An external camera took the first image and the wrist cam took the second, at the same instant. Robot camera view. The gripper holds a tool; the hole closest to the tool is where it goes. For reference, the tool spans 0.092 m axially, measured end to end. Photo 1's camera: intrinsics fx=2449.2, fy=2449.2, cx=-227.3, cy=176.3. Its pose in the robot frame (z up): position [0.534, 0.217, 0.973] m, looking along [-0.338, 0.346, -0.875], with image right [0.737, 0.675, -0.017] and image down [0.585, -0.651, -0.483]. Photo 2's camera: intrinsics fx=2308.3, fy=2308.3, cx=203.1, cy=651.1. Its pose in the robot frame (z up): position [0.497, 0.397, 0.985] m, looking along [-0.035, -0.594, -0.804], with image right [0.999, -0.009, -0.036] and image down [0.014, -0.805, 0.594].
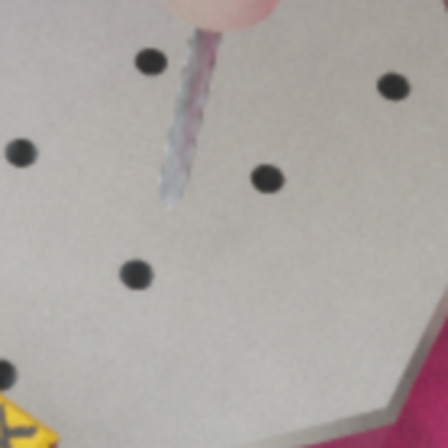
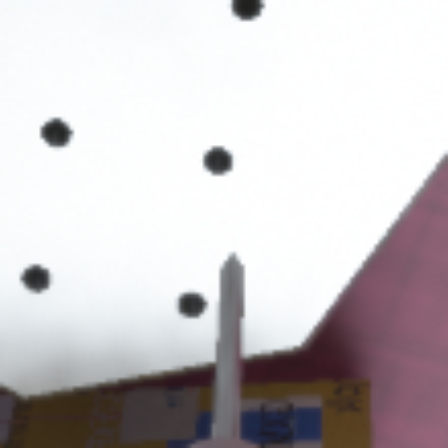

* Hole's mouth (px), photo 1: (136, 274)
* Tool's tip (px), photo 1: (168, 207)
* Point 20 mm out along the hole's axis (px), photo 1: (165, 161)
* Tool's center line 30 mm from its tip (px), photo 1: (209, 17)
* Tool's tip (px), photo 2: (233, 252)
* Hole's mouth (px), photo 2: (218, 161)
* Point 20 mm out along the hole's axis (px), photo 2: (211, 258)
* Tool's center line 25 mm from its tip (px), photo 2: (226, 408)
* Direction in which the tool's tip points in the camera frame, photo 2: [0.03, -0.63, 0.77]
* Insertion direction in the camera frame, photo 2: [0.04, -0.59, 0.80]
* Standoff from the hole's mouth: 16 mm
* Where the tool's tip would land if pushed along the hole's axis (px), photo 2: (237, 173)
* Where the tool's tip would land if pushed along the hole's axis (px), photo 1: (144, 297)
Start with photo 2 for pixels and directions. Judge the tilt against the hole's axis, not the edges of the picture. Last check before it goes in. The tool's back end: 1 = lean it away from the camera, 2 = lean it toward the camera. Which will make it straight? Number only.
2
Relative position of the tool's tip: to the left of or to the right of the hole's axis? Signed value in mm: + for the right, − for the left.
2
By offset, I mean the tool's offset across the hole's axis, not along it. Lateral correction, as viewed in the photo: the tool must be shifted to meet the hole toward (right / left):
Left
